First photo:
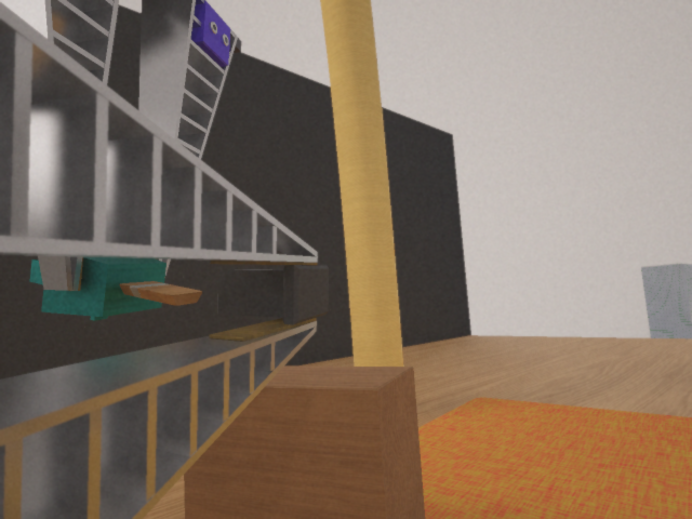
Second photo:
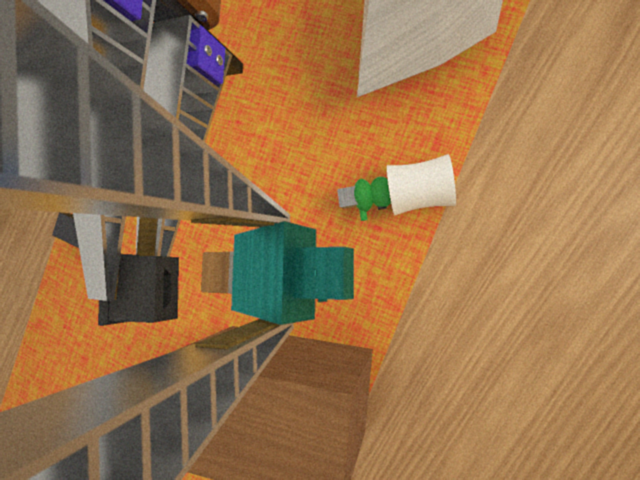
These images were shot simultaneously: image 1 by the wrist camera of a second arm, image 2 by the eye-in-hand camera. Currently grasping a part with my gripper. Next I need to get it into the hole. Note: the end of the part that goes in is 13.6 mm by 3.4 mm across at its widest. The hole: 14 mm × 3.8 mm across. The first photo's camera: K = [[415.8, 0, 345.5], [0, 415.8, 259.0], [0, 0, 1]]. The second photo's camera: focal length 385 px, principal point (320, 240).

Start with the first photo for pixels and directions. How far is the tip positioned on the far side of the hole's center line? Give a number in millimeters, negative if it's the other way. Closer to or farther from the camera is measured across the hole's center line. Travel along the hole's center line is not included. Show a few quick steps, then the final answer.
The first photo: tip at (187, 298), hole at (239, 289)
The second photo: tip at (205, 272), hole at (167, 288)
Let g be the gap along the axis, d the offset away from the first photo's camera, and s the offset downward in the first photo
s ≈ 3.2 mm
In the first photo it looks 14.4 mm out along the axis: 0.86 g - 0.51 d + 0.01 s = 14.4
In the second photo it looks -5.5 mm across the axis (down is positive): 0.99 d - 0.13 s = -5.5
Solving: g = 13.7 mm, d = -5.1 mm
=> -5.1
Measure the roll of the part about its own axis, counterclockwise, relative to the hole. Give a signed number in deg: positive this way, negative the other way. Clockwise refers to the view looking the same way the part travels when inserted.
-2
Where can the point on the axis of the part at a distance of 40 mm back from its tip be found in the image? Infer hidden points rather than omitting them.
(84, 276)
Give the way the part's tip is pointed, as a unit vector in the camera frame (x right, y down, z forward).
[0.94, 0.15, -0.30]
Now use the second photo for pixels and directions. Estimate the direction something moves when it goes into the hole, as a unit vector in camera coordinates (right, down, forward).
[-0.94, 0.04, 0.35]
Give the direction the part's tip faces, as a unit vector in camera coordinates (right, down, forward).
[-0.88, 0.04, 0.47]
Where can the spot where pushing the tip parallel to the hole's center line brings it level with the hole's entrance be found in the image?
(173, 272)
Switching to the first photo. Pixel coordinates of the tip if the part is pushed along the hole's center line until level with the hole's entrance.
(228, 300)
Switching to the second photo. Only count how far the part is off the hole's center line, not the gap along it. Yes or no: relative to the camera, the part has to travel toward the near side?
Yes
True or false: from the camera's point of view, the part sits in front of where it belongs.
False
